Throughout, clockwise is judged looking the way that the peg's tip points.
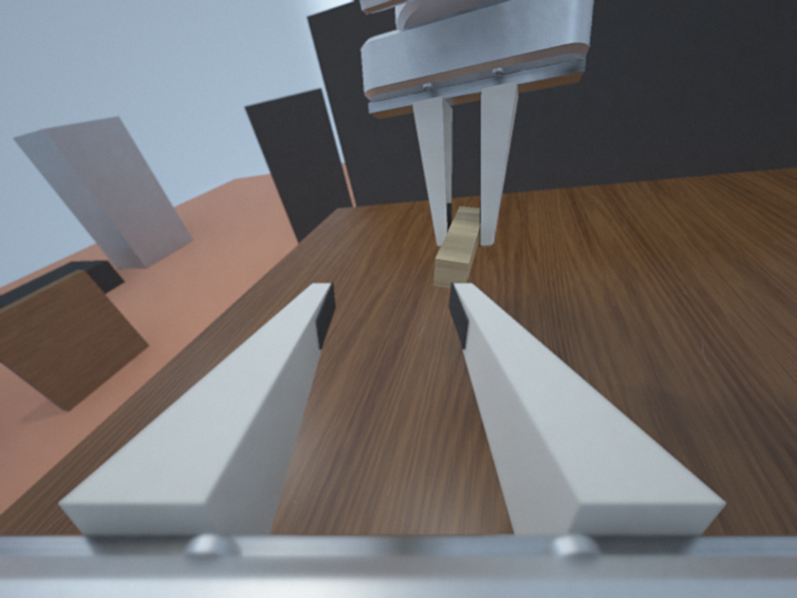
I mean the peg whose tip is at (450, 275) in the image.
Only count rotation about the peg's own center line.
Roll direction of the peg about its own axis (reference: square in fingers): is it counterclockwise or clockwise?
counterclockwise
